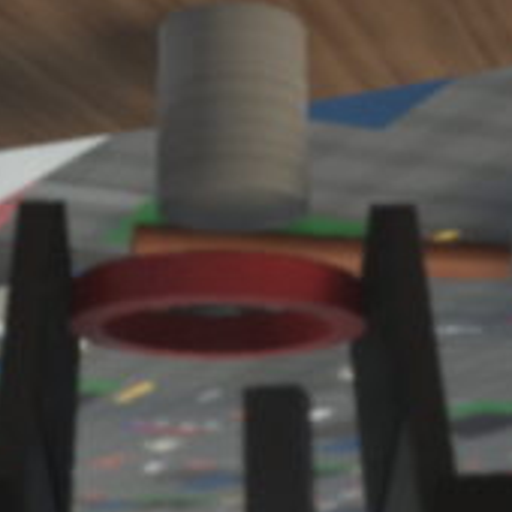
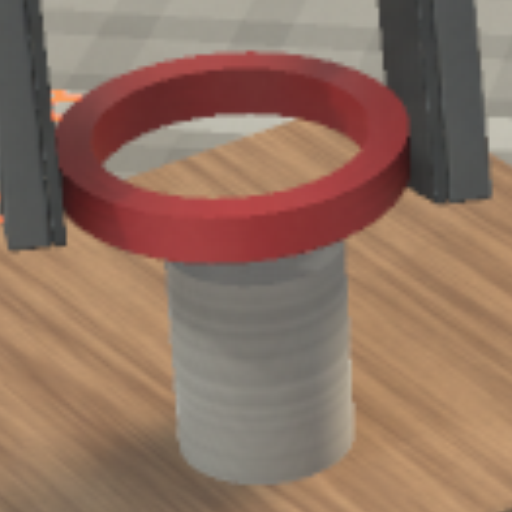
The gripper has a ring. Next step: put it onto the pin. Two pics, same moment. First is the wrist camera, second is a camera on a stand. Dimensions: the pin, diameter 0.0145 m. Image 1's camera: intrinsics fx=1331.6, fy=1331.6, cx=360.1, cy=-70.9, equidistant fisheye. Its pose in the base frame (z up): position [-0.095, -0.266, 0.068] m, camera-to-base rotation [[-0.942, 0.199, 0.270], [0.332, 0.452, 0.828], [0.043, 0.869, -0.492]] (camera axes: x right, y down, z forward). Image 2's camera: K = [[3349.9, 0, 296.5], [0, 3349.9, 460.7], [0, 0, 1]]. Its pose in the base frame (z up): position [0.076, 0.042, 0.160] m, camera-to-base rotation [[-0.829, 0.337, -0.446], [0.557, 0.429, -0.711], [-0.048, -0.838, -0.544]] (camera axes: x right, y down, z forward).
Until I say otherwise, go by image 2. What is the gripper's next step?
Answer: It's lined up and straight, so guide it straight on.
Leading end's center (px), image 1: [216, 288]
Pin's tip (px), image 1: [233, 210]
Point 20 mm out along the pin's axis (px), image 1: [235, 421]
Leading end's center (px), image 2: [233, 178]
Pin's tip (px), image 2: [254, 240]
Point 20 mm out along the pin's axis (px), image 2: [239, 11]
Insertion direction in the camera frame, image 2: [0.05, 0.84, 0.54]
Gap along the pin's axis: 7.0 mm
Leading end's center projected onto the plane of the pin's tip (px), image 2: [238, 256]
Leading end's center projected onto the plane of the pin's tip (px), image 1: [216, 217]
